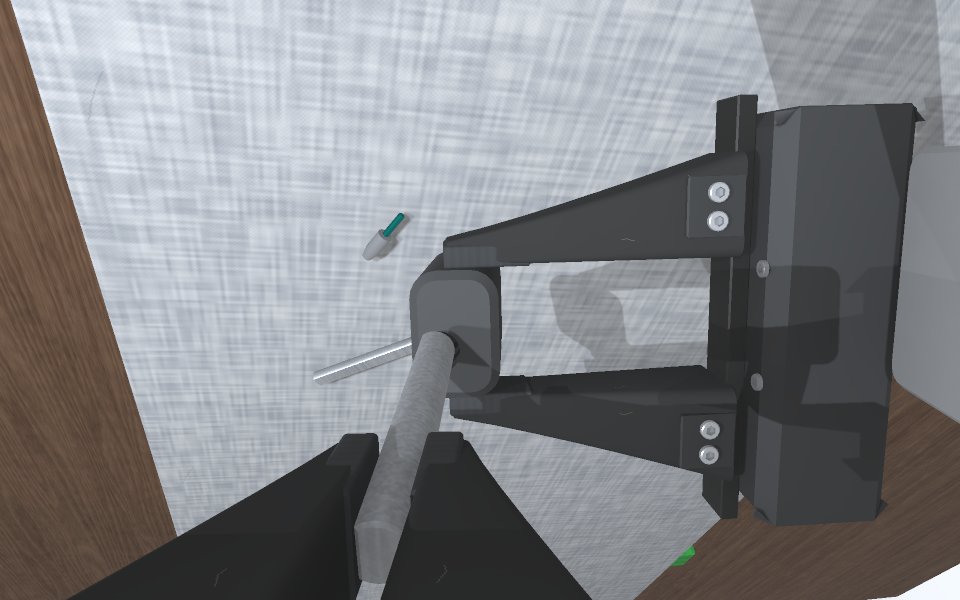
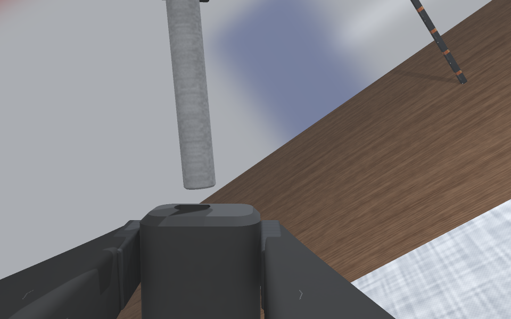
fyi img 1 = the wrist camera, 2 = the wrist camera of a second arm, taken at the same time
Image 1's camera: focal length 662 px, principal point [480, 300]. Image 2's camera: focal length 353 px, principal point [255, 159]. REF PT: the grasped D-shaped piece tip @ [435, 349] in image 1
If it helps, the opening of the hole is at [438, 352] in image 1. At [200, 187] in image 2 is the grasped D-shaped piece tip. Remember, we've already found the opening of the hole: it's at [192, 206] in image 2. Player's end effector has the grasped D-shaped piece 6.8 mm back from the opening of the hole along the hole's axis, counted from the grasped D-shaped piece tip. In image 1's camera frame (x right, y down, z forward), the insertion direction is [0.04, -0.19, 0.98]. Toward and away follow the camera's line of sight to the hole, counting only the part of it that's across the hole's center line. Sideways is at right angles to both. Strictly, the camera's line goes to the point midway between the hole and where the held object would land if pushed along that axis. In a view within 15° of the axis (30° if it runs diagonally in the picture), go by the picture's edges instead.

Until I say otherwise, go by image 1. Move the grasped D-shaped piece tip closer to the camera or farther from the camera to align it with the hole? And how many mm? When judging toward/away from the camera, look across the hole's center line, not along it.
farther, 2 mm
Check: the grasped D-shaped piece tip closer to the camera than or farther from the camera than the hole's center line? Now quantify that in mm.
closer, 2 mm
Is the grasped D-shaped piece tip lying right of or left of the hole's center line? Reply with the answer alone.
left
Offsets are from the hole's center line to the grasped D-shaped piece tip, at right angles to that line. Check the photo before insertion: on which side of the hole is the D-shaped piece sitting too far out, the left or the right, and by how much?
The left, 1 mm
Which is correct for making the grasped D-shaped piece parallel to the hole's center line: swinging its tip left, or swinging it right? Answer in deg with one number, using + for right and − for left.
2
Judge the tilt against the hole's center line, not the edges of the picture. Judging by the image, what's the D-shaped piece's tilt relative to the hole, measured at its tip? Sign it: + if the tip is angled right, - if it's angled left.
-2°
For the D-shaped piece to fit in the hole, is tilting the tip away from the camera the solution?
Yes
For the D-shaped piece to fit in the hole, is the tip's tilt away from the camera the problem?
No
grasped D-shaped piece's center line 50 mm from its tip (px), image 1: [411, 431]
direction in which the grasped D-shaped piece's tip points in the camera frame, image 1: [0.03, -0.27, 0.96]
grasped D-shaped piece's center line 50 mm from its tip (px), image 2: [186, 40]
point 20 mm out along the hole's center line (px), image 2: [191, 149]
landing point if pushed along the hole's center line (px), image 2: [200, 206]
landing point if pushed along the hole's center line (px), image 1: [437, 343]
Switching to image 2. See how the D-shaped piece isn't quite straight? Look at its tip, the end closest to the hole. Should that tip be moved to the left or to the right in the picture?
Left
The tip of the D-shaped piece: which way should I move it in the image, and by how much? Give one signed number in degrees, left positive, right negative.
5°
